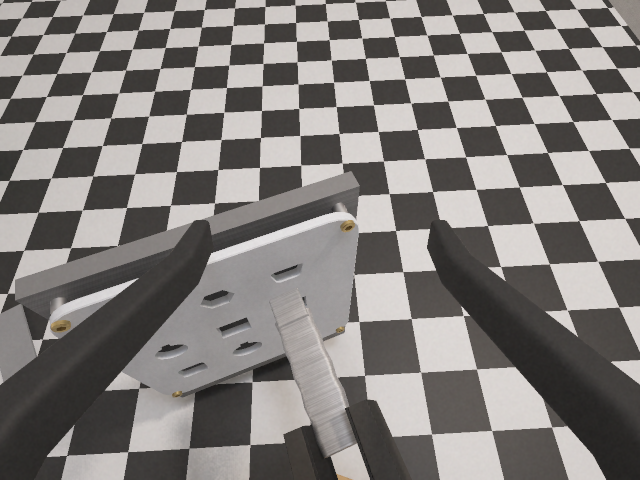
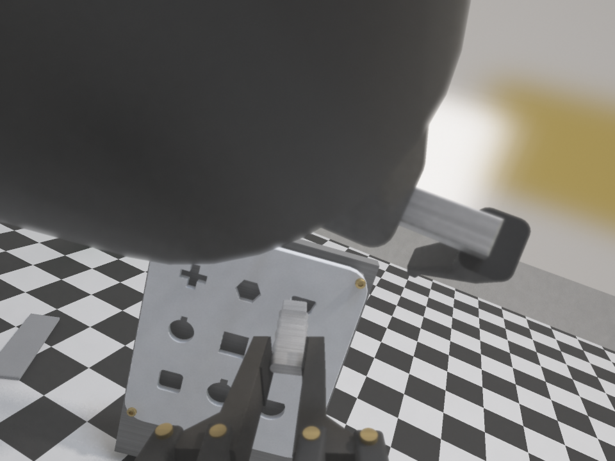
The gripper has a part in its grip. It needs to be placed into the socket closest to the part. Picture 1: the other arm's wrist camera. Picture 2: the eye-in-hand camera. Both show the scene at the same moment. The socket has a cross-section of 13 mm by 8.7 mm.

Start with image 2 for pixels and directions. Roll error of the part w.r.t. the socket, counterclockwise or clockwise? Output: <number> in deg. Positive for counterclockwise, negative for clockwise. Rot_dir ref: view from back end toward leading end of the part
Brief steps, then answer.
Across its leading end, its midline runs from (283, 305) to (305, 308)
Matched to the socket, that would run from (283, 304) to (305, 310)
So it's rolled about 9° counterclockwise
So: 9
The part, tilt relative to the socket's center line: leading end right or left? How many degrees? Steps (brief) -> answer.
Leading end at (294, 307)
50 mm back along its center line: (288, 363)
If it were straight, that would be at (286, 370)
The difference has a component of 1.2 px right
At about 2.67 px/mm, that's 1.2 / 2.67 = 0.4 mm
Its back end leans asin(0.4 / 50) = 0° that way
So: 0°
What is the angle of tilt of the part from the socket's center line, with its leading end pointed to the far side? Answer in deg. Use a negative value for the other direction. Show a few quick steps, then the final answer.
Leading end at (294, 307)
50 mm back along its center line: (288, 363)
If it were straight, that would be at (286, 370)
The difference has a component of 6.8 px to the near side
At about 2.28 px/mm, that's 6.8 / 2.28 = 3.0 mm
Its back end leans asin(3.0 / 50) = 3° that way, so its leading end points to the far side
So: 3
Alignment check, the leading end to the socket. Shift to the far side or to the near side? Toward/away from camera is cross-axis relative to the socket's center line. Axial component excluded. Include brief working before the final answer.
Image 2: leading end at (294, 307), socket at (302, 306)
Image 1: leading end at (285, 297), socket at (288, 274)
Let g be the gap along the axis, d the offset away from image 2's camera, and s the offset to the right in image 2
s ≈ -3.7 mm
In image 2 it looks 0.7 mm out along the axis: 0.47 g + 0.88 d + 0.02 s = 0.7
In image 1 it looks 7.6 mm out along the axis: 0.89 g + 0.45 d - 0.04 s = 7.6
Solving: g = 10.9 mm, d = -4.9 mm
So: Far side
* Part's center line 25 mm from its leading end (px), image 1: (309, 359)
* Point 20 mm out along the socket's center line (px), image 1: (306, 319)
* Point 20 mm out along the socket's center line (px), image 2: (300, 326)
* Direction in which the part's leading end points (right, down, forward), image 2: [0.02, -0.25, 0.97]
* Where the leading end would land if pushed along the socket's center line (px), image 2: (295, 297)
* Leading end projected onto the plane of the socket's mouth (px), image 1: (276, 273)
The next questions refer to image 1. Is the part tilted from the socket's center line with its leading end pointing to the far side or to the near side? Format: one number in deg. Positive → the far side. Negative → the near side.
3
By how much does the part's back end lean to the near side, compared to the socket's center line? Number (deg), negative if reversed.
3
